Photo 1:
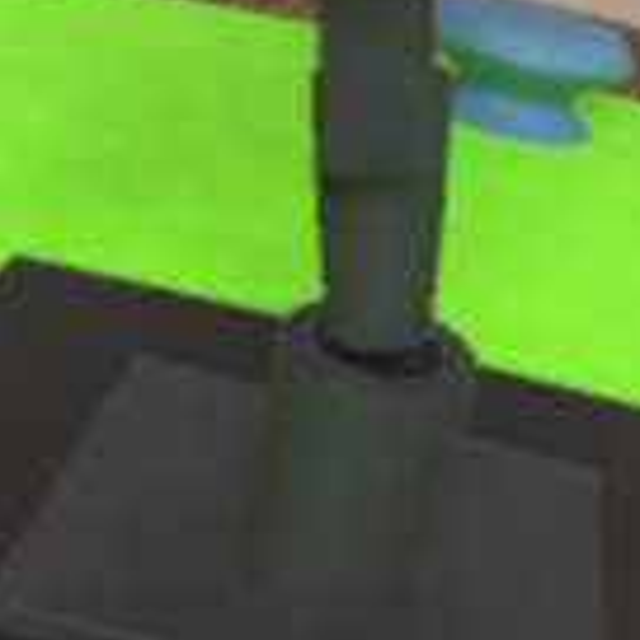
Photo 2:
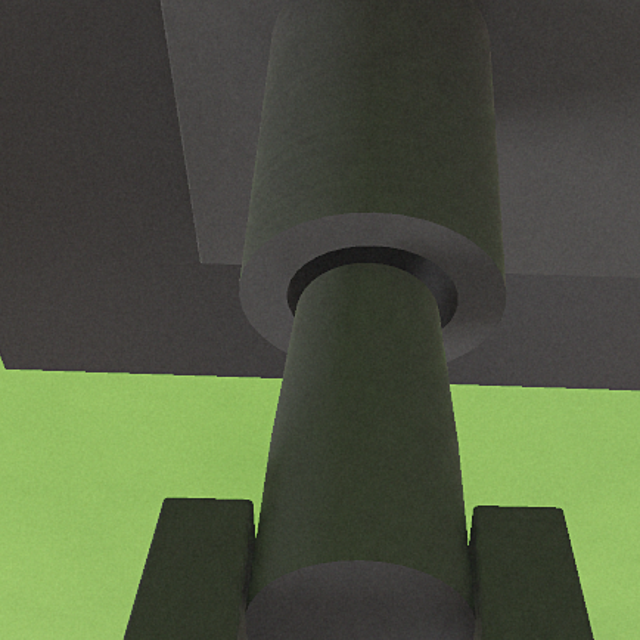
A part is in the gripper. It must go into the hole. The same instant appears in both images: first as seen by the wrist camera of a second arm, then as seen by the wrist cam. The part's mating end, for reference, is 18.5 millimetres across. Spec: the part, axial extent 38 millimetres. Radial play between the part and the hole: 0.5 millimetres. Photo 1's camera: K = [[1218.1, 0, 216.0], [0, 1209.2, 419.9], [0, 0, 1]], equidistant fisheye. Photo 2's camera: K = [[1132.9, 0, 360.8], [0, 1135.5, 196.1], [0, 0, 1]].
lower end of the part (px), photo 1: (378, 327)
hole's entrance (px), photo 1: (380, 344)
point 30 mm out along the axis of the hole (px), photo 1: (423, 157)
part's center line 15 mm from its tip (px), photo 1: (380, 232)
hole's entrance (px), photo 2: (372, 300)
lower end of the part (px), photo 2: (367, 317)
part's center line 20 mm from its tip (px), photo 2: (364, 460)
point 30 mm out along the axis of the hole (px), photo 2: (363, 553)
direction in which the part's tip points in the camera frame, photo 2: [0.02, -0.61, 0.79]
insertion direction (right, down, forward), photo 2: [0.03, -0.74, 0.67]
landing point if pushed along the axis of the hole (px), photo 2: (368, 295)
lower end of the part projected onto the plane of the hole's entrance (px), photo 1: (374, 344)
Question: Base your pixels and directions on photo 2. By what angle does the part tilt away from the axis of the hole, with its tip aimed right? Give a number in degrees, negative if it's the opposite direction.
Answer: -0.5
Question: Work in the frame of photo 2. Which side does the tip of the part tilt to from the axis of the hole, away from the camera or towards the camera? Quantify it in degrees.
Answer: 10.7 deg away
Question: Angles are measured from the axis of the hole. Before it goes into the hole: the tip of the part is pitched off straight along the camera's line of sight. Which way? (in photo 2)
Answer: Away from the lens
